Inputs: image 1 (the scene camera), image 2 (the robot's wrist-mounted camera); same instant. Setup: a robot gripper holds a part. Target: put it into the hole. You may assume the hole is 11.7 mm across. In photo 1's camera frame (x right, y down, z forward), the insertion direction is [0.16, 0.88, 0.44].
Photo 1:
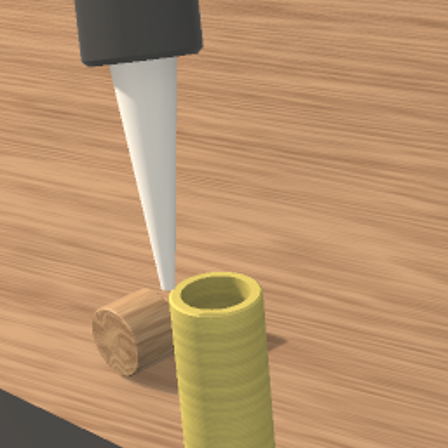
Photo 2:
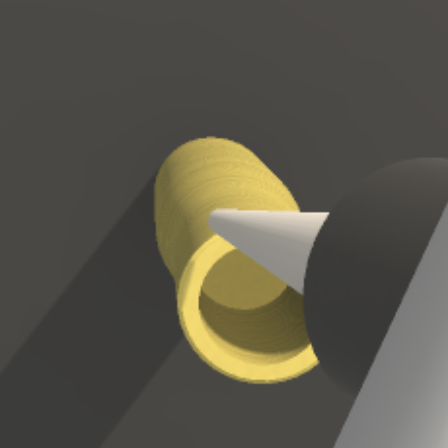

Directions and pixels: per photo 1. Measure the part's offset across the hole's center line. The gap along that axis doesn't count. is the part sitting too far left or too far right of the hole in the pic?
too far left

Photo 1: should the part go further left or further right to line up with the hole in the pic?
further right

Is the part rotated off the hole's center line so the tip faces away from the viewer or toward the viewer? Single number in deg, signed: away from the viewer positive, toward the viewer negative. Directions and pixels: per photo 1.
-20

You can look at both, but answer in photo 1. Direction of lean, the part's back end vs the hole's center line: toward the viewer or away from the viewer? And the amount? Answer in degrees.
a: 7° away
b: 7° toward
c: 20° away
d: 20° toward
c

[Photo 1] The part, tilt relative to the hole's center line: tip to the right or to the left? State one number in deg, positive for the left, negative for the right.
-1

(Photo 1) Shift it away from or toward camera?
Away

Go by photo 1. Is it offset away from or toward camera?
Toward
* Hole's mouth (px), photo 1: x=215, y=292
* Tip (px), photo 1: x=168, y=289
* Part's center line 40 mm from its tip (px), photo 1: x=141, y=45
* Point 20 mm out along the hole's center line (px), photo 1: x=205, y=184
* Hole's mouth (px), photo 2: x=262, y=304
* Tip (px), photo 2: x=219, y=221
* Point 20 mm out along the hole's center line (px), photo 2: x=277, y=337
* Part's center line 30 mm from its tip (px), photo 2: x=372, y=273
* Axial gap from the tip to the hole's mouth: 4 mm
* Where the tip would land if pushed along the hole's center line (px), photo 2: x=218, y=217
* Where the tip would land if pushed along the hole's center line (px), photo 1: x=170, y=311
